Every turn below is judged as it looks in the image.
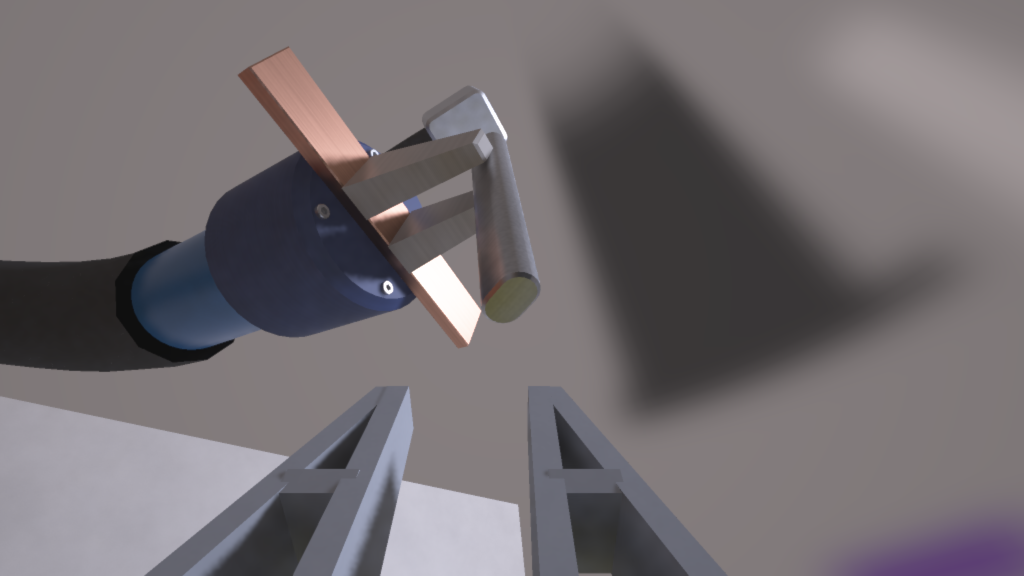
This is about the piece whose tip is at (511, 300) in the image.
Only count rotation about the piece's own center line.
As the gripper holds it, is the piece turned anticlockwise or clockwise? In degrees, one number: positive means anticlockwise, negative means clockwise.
25

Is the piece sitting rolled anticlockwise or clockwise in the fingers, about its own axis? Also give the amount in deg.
25 degrees anticlockwise
